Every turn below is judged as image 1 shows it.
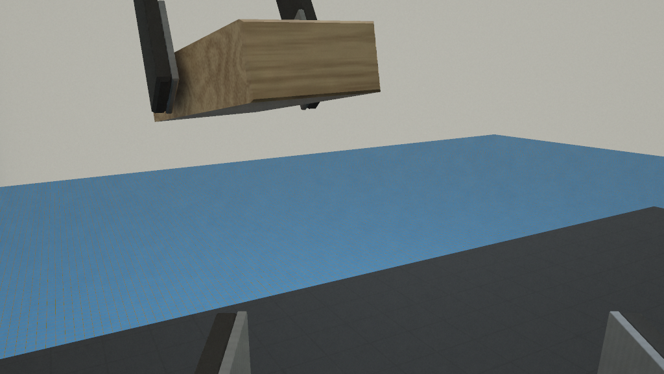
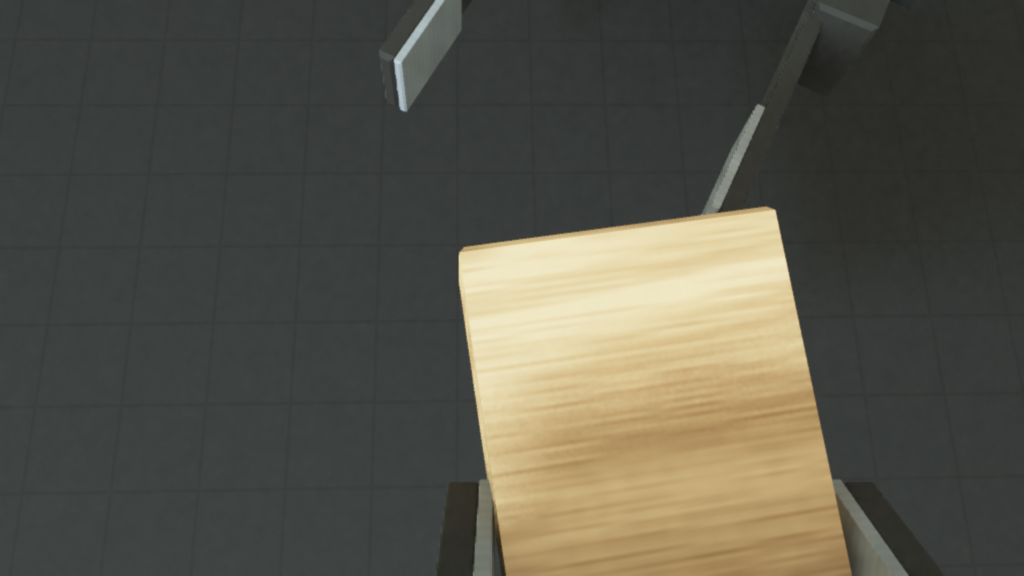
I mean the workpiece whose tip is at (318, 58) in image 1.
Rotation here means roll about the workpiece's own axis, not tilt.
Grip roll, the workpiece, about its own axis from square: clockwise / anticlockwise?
Anticlockwise
